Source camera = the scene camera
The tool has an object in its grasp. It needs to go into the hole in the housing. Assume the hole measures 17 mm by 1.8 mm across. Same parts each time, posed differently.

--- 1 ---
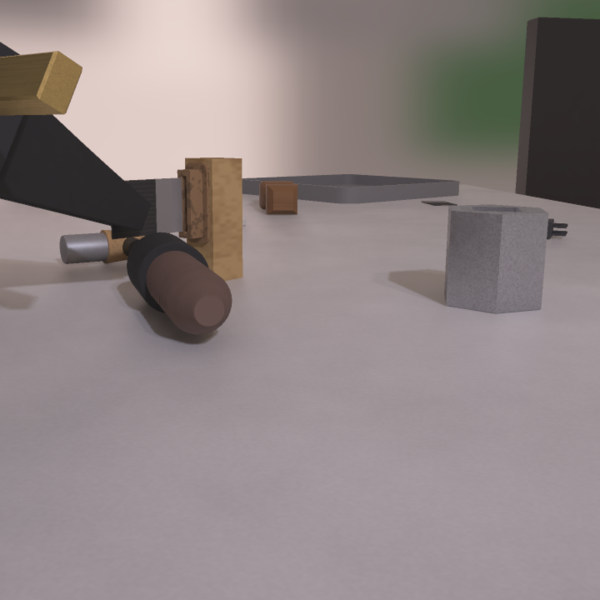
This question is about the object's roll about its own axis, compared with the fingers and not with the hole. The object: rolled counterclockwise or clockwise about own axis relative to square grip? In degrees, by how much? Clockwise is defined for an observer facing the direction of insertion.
0°

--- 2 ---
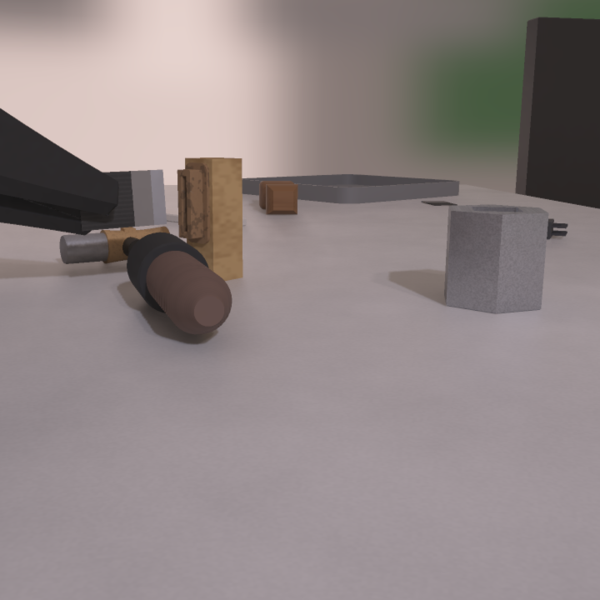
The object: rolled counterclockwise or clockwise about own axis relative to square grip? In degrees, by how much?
clockwise, 31°

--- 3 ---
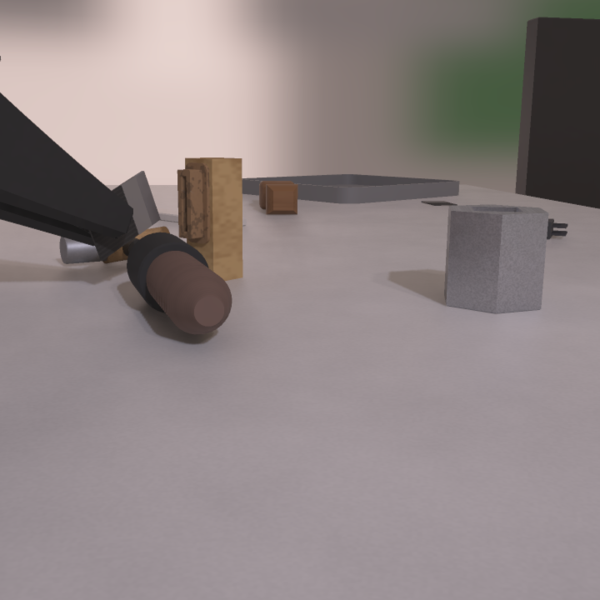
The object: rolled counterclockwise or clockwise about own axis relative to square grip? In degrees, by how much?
clockwise, 20°

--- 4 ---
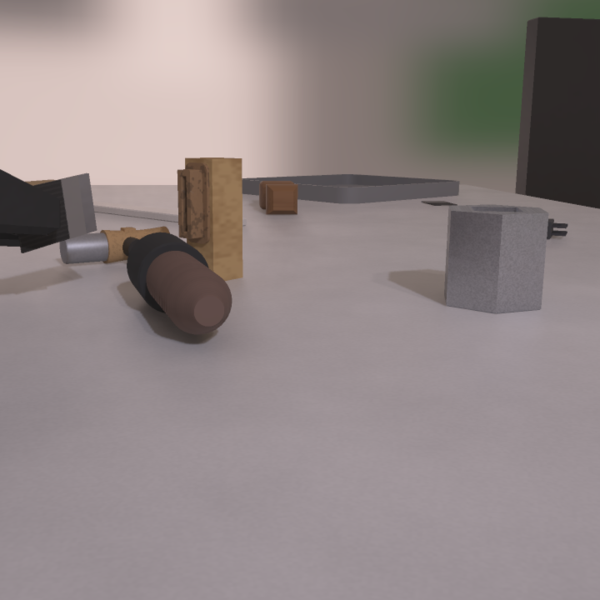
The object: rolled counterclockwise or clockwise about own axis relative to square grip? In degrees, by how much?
clockwise, 22°
